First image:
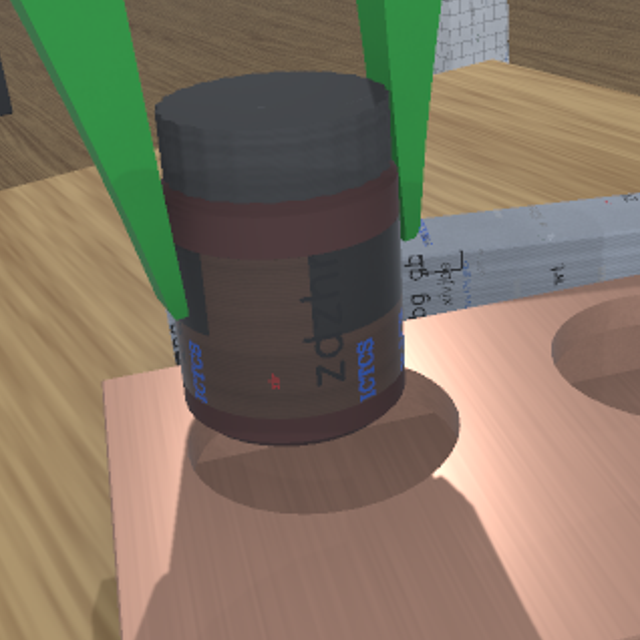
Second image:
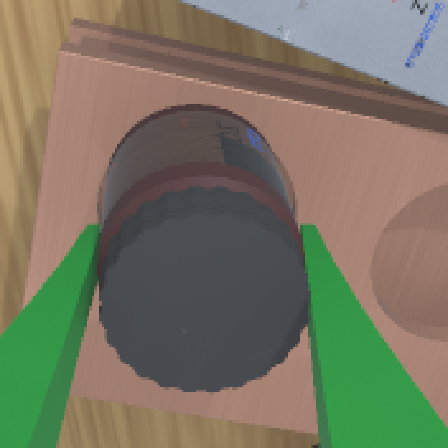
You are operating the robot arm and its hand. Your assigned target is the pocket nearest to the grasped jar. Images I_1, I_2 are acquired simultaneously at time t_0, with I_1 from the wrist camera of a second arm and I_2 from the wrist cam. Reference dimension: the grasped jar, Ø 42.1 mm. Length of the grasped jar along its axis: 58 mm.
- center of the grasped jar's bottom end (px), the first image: (296, 392)
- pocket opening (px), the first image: (323, 427)
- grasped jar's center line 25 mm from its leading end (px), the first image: (286, 273)
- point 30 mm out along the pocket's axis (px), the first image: (306, 283)
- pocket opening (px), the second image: (197, 212)
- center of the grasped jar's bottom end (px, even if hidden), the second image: (193, 182)
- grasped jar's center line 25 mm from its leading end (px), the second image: (198, 229)
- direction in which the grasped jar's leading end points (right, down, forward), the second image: [-0.09, -0.47, 0.88]
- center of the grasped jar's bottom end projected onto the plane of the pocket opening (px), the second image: (193, 177)
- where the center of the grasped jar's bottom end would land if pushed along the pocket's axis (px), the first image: (297, 404)
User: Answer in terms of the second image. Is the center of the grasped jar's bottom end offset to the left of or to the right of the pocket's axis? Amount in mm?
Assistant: 1.0 mm left
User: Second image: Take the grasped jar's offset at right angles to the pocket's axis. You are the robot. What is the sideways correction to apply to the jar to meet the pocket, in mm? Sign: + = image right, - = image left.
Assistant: +1.0 mm
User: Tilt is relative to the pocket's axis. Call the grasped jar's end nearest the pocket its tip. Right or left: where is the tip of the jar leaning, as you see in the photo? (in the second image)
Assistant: left
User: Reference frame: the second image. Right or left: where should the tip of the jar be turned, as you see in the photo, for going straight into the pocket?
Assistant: right
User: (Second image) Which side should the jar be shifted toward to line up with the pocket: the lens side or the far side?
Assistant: the far side
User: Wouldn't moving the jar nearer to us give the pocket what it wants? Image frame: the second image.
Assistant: No
